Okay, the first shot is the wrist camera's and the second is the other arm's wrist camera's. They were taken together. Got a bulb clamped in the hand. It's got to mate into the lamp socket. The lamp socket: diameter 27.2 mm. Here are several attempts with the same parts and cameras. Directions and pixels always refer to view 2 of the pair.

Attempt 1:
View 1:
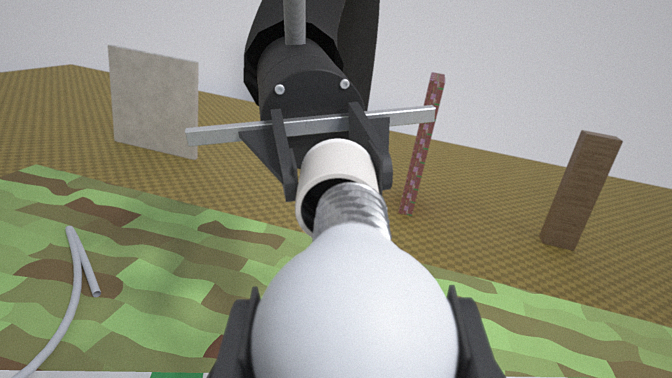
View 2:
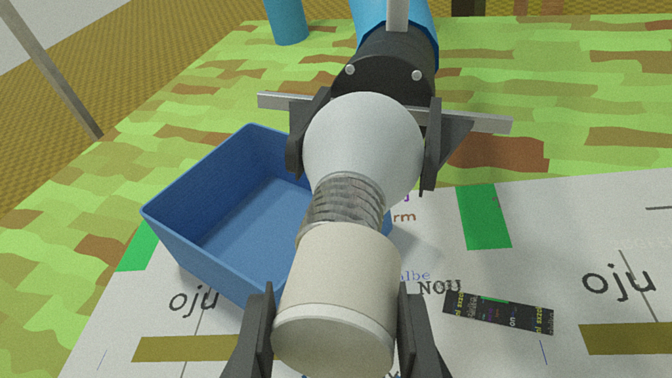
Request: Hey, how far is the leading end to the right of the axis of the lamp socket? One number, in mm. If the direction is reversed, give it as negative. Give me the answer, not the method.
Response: -4.8
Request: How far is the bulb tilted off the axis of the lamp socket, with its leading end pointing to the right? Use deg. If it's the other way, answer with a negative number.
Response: -2
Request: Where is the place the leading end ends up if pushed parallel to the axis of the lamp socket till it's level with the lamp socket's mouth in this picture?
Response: [333, 256]

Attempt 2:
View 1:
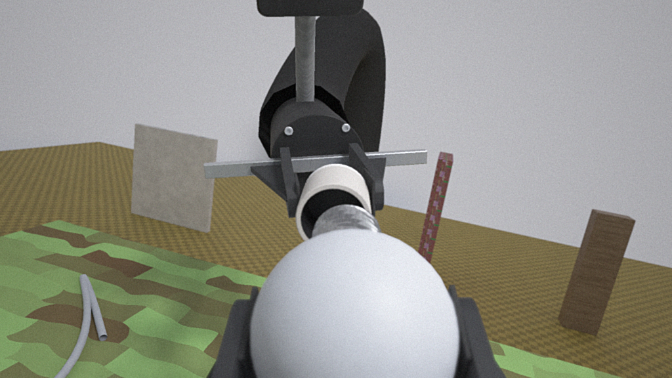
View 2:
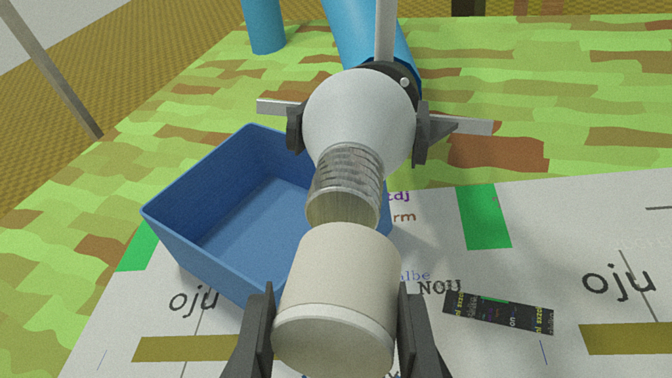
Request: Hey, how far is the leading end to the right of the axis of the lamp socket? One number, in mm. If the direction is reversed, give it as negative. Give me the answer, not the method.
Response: -5.3
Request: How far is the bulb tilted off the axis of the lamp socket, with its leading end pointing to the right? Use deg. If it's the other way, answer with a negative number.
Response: 2
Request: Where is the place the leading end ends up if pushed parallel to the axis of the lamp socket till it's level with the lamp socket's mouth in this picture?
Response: [331, 255]

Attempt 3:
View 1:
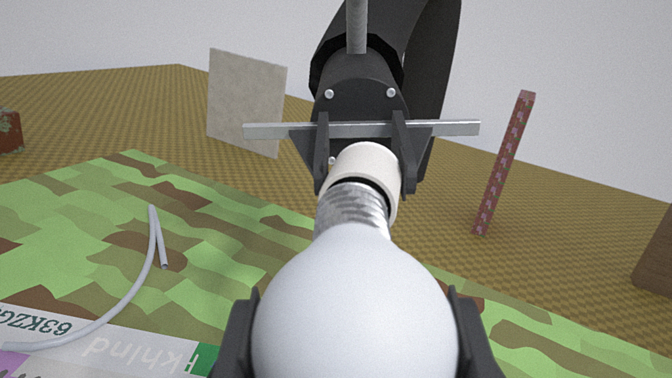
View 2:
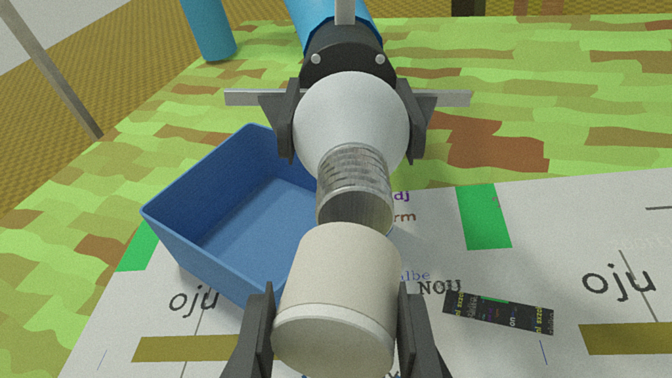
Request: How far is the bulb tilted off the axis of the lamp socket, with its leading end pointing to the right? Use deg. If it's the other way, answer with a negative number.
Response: 10
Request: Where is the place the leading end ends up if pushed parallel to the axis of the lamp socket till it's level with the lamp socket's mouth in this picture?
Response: [349, 247]

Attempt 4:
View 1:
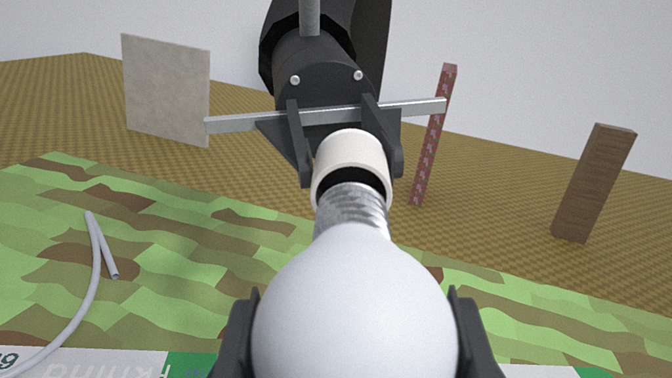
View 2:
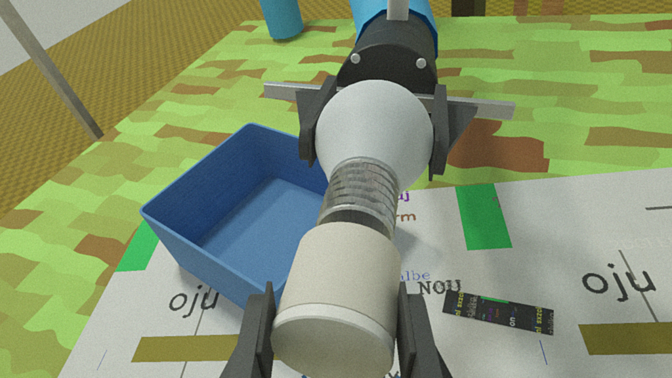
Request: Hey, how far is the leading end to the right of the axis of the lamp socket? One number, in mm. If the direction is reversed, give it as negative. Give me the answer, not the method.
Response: 0.0
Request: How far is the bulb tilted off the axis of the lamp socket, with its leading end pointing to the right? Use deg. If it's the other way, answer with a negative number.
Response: 0
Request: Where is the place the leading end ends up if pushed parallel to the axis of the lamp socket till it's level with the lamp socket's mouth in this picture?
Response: [349, 258]
